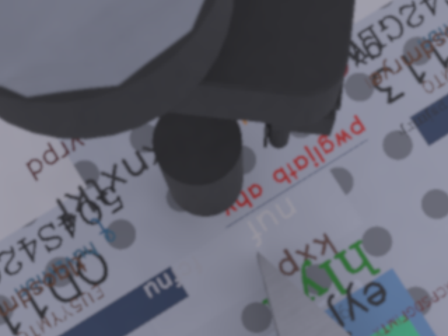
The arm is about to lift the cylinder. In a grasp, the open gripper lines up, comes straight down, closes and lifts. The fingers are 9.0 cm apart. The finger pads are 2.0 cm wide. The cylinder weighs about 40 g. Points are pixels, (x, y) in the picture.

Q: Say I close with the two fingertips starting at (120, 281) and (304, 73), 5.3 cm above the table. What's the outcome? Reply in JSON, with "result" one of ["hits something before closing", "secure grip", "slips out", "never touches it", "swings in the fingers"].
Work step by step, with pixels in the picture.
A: Way in: clear.
The fingers overlap it by 2.2 cm from their tips.
Width at the pads: 2.7 cm
Once gripped, the pads press on it head-on.
Weight: about 40 g
Center of mass: (201, 161), 0.7 cm horizontally from the middle of where it's gripped
The pads can hold that.
Answer: {"result": "secure grip"}
